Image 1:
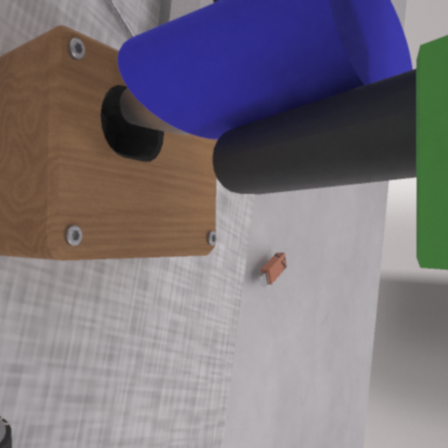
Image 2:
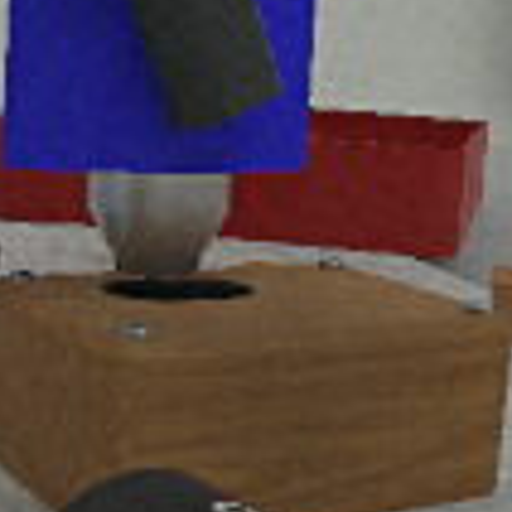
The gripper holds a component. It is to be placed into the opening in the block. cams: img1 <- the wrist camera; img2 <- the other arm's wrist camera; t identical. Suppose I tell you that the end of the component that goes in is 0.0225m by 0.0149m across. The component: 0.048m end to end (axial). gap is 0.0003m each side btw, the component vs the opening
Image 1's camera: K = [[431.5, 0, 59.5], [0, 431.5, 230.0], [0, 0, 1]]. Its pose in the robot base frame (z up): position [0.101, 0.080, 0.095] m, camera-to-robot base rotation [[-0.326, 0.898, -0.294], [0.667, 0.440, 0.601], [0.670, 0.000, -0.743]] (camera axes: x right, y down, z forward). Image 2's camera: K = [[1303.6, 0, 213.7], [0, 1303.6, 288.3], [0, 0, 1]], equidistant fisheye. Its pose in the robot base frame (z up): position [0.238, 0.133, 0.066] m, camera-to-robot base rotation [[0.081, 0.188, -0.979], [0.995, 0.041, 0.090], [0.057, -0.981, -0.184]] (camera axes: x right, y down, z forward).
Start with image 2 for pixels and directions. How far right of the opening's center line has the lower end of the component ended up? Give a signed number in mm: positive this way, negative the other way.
-3.6
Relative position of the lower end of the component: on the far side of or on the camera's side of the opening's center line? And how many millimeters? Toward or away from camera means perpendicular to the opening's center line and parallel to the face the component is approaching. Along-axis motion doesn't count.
Far side, 1.6 mm
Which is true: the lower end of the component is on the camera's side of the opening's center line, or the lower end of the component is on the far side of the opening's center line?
Far side
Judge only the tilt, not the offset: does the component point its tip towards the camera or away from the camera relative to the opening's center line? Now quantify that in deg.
0°
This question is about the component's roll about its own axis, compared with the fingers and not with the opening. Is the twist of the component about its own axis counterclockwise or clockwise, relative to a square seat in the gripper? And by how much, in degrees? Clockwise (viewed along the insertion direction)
0°
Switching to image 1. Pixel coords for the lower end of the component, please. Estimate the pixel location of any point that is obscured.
(136, 108)
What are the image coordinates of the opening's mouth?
(134, 124)
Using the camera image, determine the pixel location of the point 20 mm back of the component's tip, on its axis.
(213, 87)
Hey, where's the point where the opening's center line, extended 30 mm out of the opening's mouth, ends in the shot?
(256, 97)
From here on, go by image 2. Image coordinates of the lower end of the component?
(156, 271)
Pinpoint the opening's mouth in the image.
(178, 288)
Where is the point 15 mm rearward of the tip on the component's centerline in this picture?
(161, 175)
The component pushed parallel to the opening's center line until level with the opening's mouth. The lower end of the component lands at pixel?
(155, 285)
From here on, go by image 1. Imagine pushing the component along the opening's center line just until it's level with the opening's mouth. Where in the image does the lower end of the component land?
(128, 110)
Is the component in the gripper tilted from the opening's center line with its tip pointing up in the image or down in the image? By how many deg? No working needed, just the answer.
0°
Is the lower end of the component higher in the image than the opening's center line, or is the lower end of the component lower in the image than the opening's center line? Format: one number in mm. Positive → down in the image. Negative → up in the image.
-3.8
